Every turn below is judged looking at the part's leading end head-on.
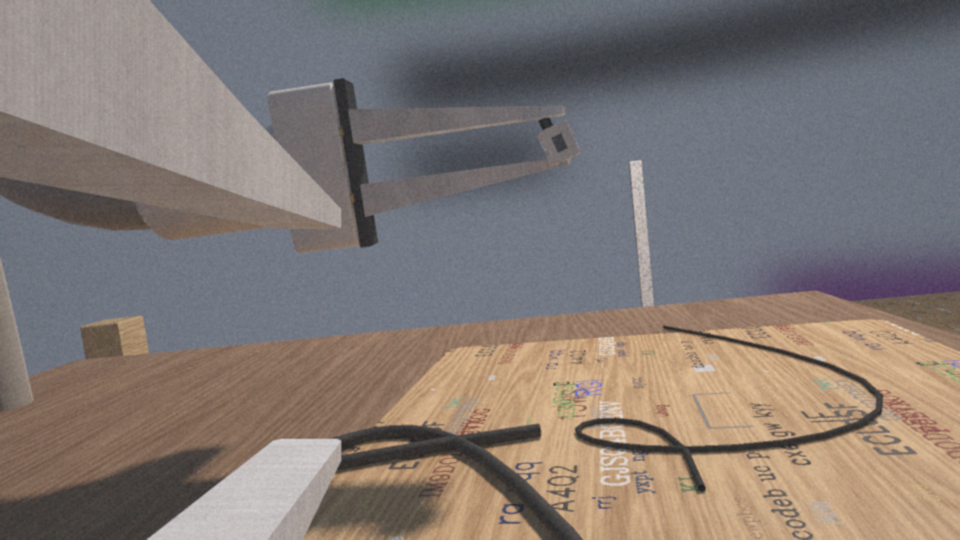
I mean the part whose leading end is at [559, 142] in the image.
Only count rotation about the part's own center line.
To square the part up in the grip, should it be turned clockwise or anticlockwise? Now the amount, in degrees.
clockwise, 18 degrees
